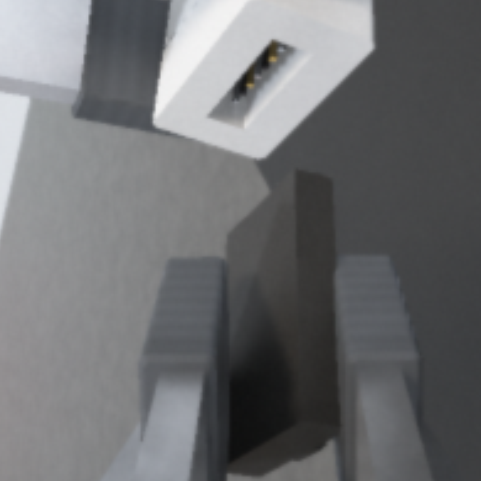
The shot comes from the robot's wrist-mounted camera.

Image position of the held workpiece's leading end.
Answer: (276, 205)
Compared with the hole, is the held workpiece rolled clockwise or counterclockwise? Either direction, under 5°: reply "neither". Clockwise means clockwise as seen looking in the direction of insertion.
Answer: neither
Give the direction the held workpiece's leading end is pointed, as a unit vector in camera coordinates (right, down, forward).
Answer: [-0.01, -0.78, 0.63]
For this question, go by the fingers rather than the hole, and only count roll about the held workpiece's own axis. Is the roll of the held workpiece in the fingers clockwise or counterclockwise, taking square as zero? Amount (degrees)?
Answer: 27° clockwise
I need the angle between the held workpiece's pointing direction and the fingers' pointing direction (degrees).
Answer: 42
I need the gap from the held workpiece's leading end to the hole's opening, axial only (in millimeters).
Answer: 14.5
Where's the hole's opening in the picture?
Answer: (257, 87)
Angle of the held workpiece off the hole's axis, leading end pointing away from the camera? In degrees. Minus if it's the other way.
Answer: -1
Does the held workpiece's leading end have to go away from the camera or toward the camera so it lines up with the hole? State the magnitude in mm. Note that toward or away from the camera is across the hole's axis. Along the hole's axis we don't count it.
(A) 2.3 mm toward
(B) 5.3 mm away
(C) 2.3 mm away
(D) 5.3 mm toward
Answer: A
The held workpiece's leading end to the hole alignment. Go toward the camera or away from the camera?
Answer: Toward
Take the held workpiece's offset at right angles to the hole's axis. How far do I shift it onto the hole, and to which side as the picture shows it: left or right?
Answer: 3.0 mm to the left
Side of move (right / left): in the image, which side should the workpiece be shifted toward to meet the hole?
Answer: Left
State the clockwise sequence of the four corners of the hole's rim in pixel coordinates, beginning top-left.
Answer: (272, 39), (313, 54), (243, 129), (205, 117)
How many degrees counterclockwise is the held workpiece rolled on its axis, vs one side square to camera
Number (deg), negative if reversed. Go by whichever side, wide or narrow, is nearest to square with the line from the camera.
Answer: -27
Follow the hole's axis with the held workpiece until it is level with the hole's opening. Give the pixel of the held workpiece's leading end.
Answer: (281, 99)
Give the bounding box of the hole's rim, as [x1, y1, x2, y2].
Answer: [205, 39, 313, 129]
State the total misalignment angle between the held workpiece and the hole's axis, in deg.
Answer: 3
